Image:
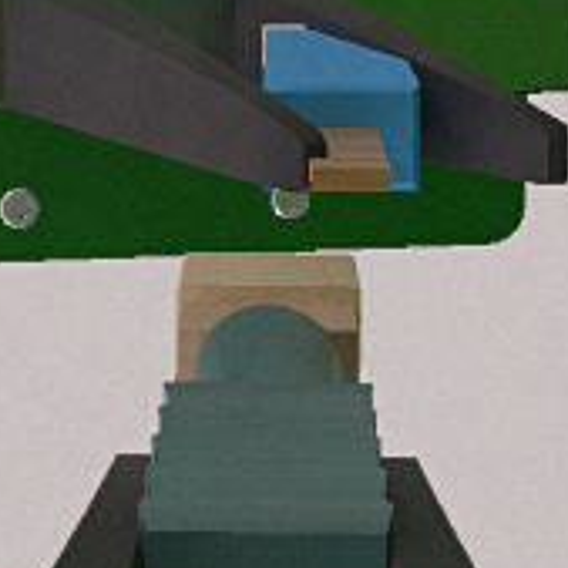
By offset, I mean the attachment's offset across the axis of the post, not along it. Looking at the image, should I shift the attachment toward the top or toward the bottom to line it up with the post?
Shift it toward the top of the image.
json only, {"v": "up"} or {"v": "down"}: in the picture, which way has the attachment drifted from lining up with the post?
{"v": "down"}
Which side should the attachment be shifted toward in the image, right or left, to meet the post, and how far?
Right, 6 mm
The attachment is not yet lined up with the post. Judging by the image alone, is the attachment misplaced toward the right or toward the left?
Toward the left
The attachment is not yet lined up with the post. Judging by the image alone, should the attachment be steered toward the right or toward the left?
Toward the right
